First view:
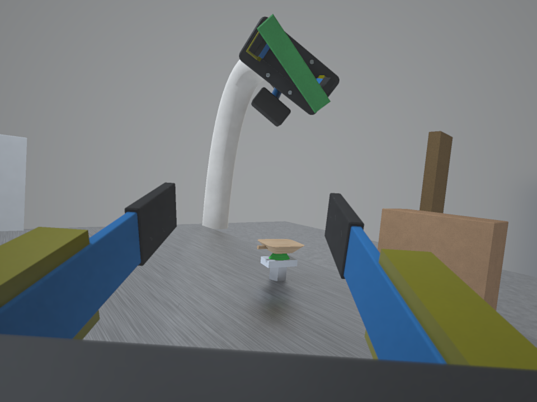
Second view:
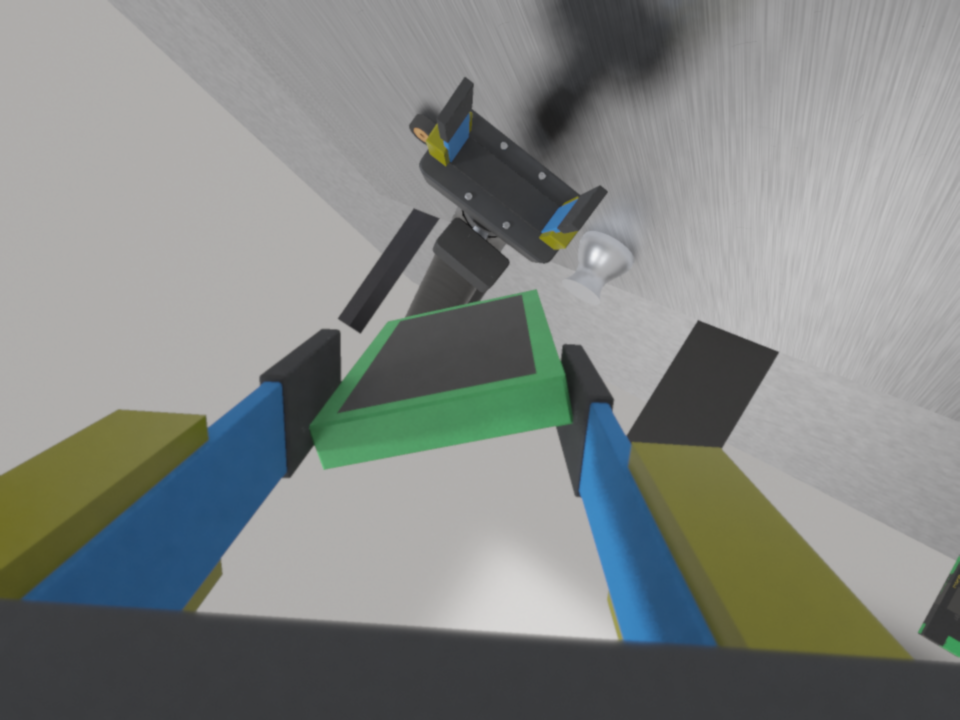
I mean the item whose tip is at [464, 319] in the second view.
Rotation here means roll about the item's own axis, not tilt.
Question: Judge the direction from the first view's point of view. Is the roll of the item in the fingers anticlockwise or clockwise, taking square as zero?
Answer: Clockwise
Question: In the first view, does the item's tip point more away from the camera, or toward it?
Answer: Toward
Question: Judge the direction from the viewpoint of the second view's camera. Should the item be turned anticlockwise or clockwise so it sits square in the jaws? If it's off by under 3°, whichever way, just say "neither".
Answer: Clockwise
